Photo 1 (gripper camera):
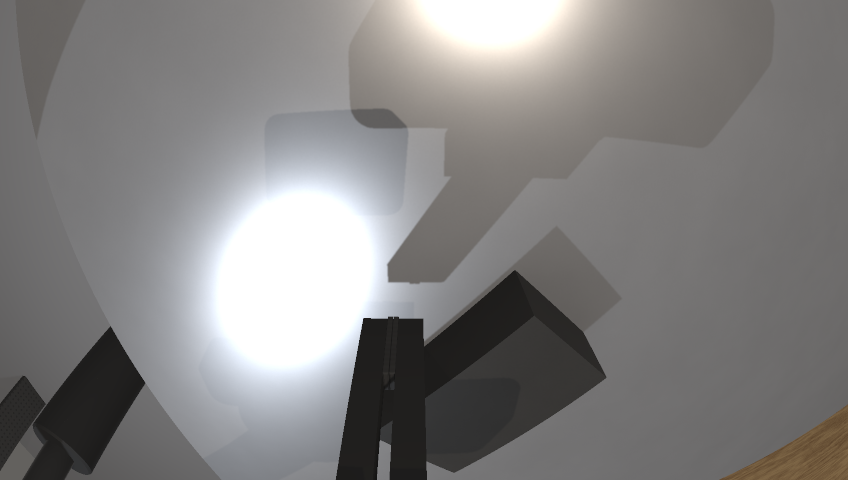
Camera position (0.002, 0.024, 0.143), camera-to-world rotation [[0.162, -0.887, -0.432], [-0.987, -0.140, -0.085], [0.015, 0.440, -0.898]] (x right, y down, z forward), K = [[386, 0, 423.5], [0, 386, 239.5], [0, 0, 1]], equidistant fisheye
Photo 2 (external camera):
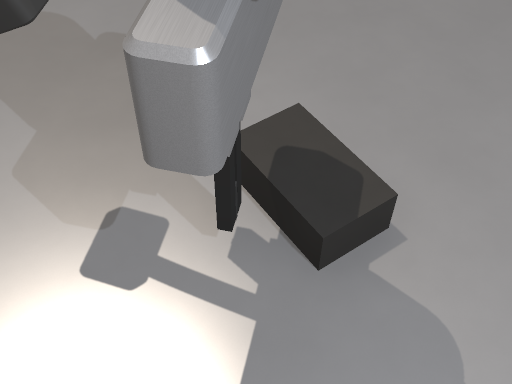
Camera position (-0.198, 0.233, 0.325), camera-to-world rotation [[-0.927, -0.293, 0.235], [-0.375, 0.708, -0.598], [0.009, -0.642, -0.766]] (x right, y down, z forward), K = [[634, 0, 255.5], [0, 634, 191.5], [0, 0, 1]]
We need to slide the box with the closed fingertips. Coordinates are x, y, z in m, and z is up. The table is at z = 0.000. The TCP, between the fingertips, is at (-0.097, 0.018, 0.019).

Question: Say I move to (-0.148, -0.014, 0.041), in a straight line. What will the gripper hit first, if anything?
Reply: The box
